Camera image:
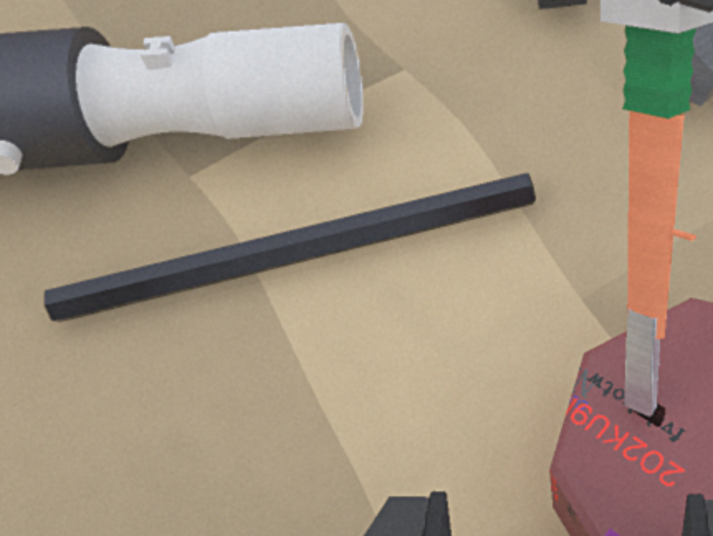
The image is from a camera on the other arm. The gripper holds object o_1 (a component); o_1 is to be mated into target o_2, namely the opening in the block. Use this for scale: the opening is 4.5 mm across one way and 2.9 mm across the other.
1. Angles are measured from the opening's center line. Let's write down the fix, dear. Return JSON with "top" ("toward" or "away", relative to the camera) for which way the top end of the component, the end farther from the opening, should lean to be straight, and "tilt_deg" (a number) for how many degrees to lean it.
{"top": "toward", "tilt_deg": 29}
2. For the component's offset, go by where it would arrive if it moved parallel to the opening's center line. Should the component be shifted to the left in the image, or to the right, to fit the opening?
It should be shifted to the right.
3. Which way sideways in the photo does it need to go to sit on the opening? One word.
right
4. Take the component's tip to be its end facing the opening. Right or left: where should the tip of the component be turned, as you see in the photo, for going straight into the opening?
left
